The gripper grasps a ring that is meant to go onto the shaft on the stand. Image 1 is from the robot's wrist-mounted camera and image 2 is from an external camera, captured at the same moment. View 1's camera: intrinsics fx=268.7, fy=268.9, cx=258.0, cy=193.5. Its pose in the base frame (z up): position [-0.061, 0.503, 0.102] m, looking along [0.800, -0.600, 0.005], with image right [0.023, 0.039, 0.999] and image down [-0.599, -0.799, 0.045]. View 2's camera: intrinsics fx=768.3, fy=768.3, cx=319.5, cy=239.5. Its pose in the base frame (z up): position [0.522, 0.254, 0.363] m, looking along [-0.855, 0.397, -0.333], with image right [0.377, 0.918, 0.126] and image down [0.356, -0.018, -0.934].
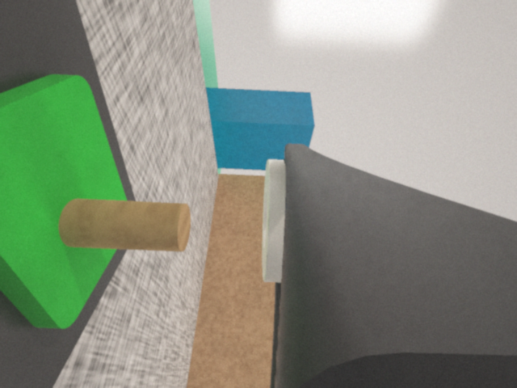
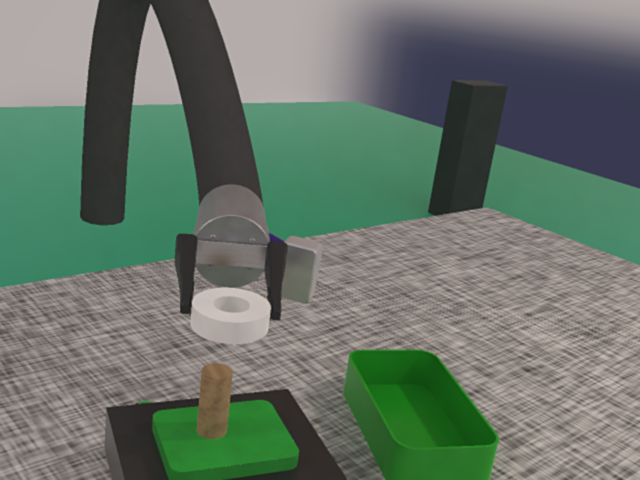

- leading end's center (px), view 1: [265, 219]
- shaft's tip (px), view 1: [184, 227]
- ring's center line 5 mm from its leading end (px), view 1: [275, 219]
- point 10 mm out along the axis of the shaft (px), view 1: [205, 228]
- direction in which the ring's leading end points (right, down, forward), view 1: [-1.00, -0.04, -0.02]
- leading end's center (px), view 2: [229, 325]
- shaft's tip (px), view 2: [217, 370]
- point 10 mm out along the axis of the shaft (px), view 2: [218, 359]
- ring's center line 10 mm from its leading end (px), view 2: [230, 313]
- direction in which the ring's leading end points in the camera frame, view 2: [-0.13, 0.93, 0.35]
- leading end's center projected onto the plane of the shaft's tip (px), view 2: [225, 371]
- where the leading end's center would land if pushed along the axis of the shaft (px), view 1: [184, 215]

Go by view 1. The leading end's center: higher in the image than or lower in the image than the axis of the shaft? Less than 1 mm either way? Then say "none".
higher

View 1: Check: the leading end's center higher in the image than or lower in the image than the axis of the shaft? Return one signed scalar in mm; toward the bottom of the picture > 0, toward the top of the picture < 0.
-5.5

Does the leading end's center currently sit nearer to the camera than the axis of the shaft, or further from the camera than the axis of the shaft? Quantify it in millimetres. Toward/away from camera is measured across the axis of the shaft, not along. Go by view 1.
2.2 mm nearer

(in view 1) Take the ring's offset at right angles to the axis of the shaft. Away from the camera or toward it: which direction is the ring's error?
Toward the camera.
